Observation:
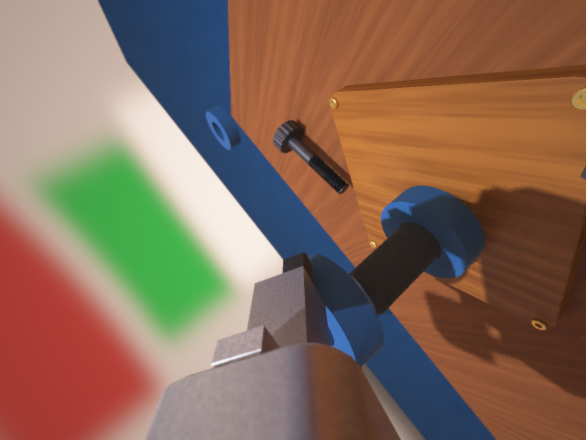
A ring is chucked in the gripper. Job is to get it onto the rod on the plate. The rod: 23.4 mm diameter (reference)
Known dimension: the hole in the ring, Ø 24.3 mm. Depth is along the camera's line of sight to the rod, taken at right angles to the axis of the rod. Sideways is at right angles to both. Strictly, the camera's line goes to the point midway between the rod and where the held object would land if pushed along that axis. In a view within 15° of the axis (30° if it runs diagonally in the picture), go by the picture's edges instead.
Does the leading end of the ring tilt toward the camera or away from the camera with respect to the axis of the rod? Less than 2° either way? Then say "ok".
away

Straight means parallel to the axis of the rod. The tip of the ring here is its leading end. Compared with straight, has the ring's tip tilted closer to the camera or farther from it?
Farther from the camera.

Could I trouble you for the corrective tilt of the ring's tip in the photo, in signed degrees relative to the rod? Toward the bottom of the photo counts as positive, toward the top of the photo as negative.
-5°

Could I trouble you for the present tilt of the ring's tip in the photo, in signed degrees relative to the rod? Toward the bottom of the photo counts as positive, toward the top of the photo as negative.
+5°

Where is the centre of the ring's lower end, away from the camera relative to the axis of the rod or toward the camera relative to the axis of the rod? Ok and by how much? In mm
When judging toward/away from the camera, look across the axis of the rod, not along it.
5.4 mm toward

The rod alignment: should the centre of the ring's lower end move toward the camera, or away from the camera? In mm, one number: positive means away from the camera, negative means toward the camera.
5.4

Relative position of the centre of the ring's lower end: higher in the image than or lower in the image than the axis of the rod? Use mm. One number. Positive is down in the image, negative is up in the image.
-4.7

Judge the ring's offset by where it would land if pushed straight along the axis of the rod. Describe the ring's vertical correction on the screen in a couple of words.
Move it down

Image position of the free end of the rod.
(360, 297)

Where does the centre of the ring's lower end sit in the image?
(341, 301)

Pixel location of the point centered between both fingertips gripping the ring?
(324, 308)

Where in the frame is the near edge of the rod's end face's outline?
(365, 292)

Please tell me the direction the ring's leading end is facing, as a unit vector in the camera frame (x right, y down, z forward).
[0.81, -0.46, 0.37]

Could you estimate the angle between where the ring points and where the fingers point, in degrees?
57

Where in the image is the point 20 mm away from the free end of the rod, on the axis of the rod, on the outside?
(330, 326)

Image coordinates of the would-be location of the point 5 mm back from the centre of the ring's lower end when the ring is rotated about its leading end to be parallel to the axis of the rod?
(333, 308)

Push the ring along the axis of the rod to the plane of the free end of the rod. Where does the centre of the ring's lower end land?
(356, 287)
